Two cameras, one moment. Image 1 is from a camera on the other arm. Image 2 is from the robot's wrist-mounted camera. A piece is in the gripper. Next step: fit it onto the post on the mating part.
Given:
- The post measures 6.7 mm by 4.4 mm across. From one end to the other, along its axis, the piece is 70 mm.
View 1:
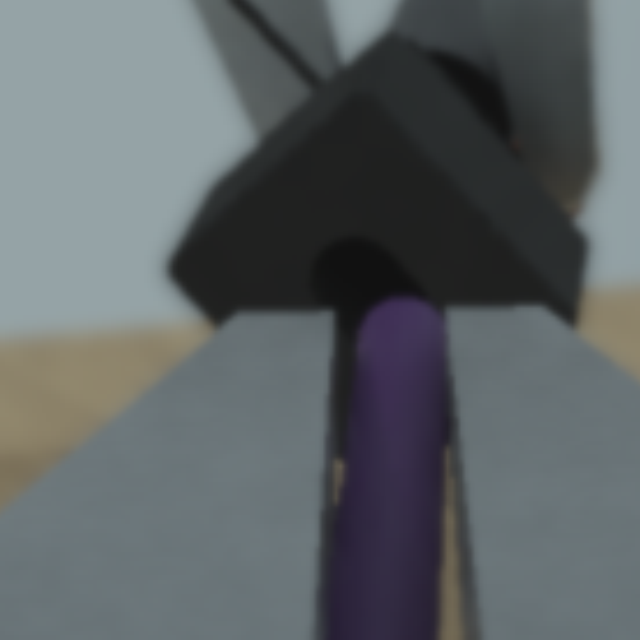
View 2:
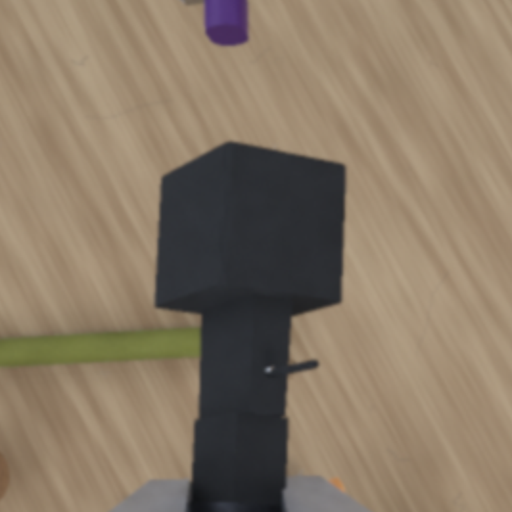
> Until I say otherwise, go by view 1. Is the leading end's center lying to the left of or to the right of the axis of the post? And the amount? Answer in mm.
2.1 mm left

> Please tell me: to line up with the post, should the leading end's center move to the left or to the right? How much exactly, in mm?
2.1 mm right

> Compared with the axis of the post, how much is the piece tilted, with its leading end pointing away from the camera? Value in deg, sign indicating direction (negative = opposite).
1

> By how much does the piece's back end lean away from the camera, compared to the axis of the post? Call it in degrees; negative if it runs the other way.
-1

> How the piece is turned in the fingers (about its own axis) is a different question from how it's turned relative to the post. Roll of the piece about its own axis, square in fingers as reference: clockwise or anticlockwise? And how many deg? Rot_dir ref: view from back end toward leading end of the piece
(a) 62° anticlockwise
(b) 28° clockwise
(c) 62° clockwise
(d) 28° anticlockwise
b

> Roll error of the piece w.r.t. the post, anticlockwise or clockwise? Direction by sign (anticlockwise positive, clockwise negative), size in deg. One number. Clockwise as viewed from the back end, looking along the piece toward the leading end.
-42

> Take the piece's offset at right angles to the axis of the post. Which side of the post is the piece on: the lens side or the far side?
the far side

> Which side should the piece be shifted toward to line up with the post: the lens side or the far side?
the lens side
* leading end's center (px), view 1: (370, 297)
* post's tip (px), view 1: (404, 365)
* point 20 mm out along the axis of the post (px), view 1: (413, 259)
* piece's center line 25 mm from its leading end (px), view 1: (412, 179)
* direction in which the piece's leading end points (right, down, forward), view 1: [-0.11, 0.24, -0.97]
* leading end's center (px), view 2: (251, 170)
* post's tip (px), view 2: (227, 35)
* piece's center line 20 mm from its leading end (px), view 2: (243, 345)
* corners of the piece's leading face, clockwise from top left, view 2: (157, 176), (227, 139), (350, 164), (272, 197)
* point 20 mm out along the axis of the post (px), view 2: (231, 206)
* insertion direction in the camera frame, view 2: [-0.03, -0.99, 0.14]
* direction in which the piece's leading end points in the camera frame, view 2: [0.04, -0.99, 0.13]
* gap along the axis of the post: 15.8 mm
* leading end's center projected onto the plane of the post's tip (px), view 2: (247, 36)
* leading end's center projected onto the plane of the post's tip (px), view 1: (359, 384)
